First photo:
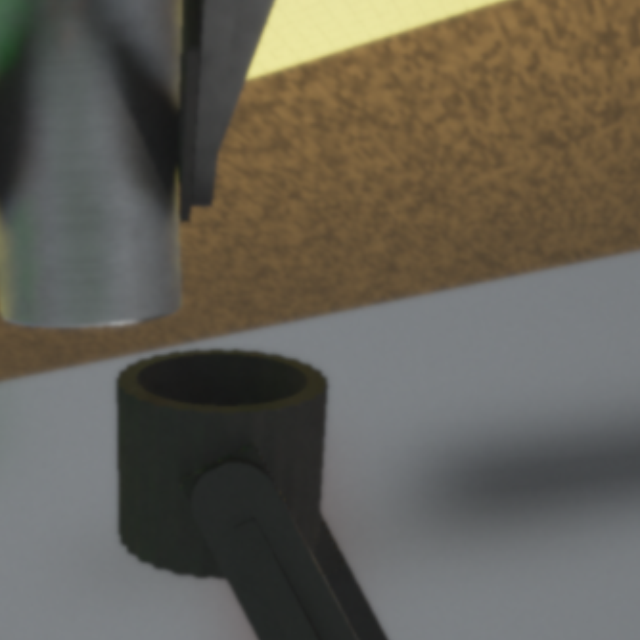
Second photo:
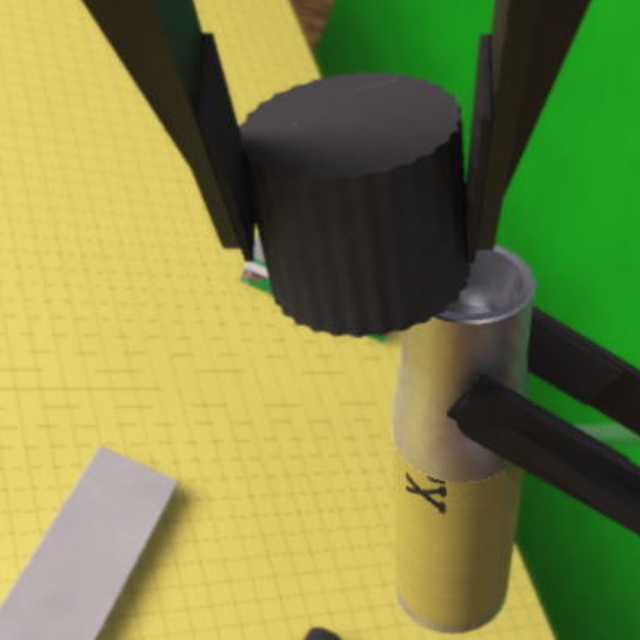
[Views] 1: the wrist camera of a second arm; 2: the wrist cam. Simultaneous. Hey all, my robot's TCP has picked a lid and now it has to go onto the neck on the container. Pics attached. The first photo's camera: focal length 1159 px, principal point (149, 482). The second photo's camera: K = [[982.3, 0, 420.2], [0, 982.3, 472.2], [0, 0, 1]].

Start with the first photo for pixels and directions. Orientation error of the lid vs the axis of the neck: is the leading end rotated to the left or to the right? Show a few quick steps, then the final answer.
Leading end at (221, 378)
10 mm back along its center line: (220, 445)
If it were straight, that would be at (223, 447)
The difference has a component of 3.0 px to the left
At about 7.09 px/mm, that's 3.0 / 7.09 = 0.4 mm
Its back end leans asin(0.4 / 10) = 2° that way, so its leading end points to the right
Answer: right
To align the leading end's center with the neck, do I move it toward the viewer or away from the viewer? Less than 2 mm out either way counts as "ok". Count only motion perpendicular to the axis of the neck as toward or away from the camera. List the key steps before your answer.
The first photo: leading end at (221, 378), neck at (91, 312)
The second photo: leading end at (370, 275), neck at (467, 278)
Let g be the gap along the axis, d the offset away from the first photo's camera, and s the offset to the right in the first photo
s ≈ 16.6 mm
In the first photo it looks 9.9 mm out along the axis: 0.99 g - 0.16 d + 0.01 s = 9.9
In the second photo it looks -14.2 mm across the axis (right is positive): -1.0 d - 0.01 s = -14.2
Solving: g = 12.1 mm, d = 14.0 mm
Answer: toward
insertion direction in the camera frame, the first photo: [-0.05, -0.95, -0.30]
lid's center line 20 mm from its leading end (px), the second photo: (352, 148)
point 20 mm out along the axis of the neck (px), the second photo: (473, 171)
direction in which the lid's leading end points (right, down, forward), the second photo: [0.08, 0.70, 0.71]
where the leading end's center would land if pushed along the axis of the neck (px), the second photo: (373, 339)
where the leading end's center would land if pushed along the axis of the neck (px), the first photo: (219, 290)
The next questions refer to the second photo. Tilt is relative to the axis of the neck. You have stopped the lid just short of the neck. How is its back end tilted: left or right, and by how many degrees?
Left, 5°
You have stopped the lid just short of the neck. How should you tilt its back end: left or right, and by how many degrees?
Right, 5°
